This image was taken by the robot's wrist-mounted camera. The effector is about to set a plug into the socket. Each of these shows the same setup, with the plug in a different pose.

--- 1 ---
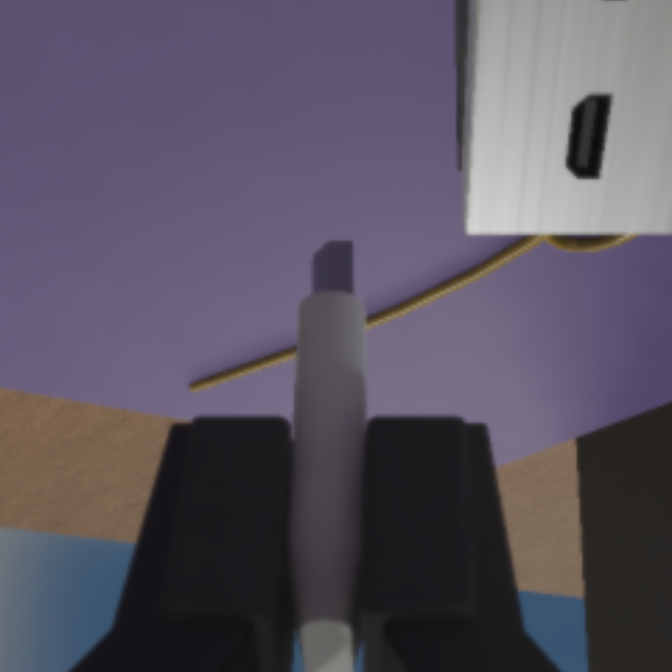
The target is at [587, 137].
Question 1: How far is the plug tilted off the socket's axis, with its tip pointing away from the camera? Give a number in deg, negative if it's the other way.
0
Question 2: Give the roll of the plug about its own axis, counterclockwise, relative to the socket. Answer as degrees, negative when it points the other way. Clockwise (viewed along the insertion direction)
0
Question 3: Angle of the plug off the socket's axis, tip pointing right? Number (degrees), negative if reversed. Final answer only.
-1
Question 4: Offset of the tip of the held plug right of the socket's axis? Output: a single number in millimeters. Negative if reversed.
-30.9
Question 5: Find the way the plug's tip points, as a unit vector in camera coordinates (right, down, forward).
[-0.02, -0.75, 0.66]

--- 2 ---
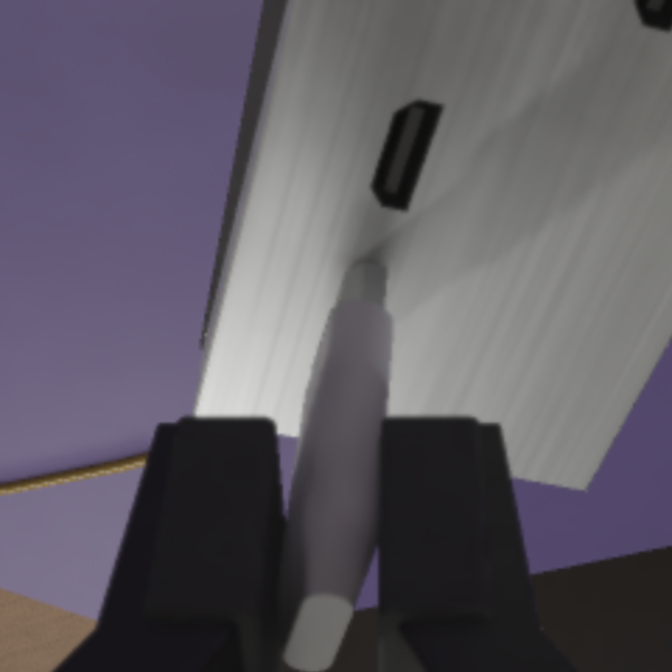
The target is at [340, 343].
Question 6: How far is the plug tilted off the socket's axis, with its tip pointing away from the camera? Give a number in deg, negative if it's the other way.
1
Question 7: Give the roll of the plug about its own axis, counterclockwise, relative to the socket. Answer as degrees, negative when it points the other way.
0
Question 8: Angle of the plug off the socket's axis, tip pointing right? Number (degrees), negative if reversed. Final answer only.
3
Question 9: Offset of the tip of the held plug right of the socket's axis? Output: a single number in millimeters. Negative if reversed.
1.4
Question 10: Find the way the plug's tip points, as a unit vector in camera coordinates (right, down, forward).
[0.05, -0.65, 0.76]

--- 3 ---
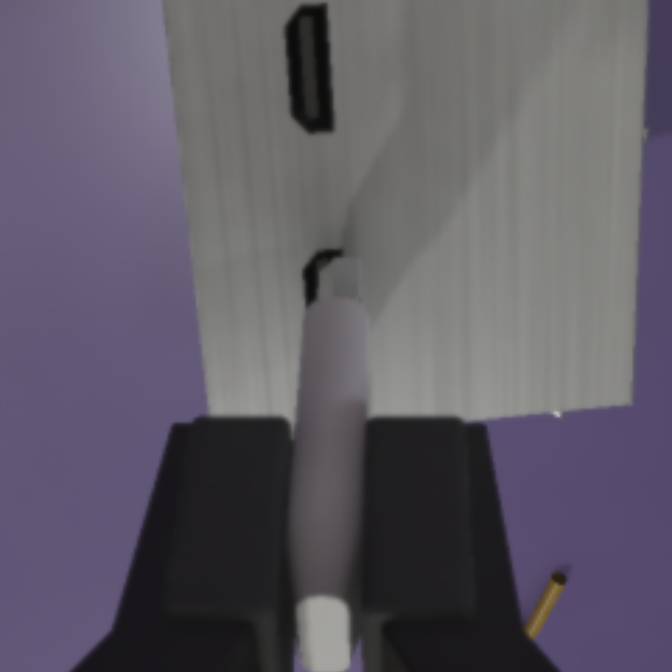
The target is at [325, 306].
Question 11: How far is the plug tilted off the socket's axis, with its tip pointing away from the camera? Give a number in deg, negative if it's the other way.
-15
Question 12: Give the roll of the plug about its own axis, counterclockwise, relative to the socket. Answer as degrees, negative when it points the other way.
-1
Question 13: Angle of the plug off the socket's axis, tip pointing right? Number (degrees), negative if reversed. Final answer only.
10
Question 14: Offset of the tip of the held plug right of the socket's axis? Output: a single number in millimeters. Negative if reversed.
1.8
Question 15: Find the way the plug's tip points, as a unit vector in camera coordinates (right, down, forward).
[0.00, -0.66, 0.75]

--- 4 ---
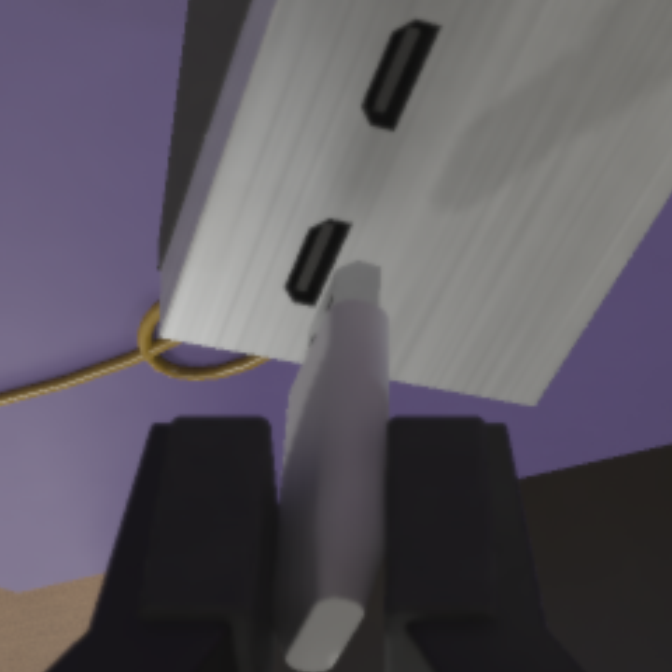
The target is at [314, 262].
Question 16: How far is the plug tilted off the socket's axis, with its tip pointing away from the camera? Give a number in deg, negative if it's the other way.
3
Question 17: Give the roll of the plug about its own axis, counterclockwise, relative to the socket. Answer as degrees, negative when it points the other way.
0
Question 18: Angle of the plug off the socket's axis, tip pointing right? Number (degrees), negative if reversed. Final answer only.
6
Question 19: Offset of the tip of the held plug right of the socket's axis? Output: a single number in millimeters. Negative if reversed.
2.6
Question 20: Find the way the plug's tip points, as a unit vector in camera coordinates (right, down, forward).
[0.00, -0.66, 0.75]
